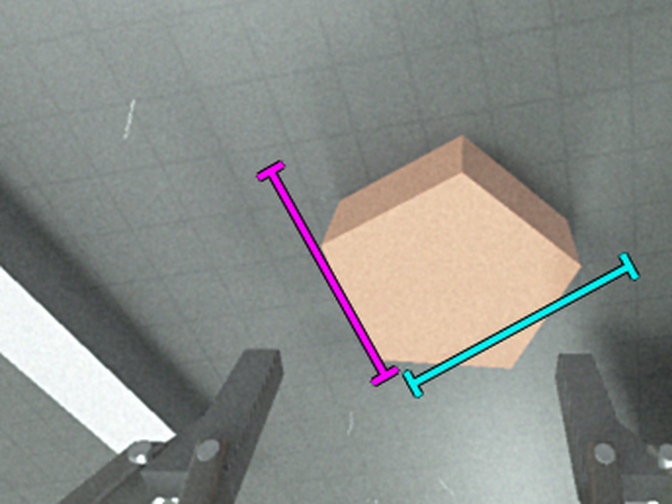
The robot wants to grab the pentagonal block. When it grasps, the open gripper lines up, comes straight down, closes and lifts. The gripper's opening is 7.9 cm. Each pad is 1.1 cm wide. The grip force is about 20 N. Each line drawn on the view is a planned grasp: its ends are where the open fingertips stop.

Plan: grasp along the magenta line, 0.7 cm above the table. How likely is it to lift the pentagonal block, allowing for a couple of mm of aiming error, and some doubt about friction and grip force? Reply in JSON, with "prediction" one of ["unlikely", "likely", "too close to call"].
{"prediction": "unlikely"}
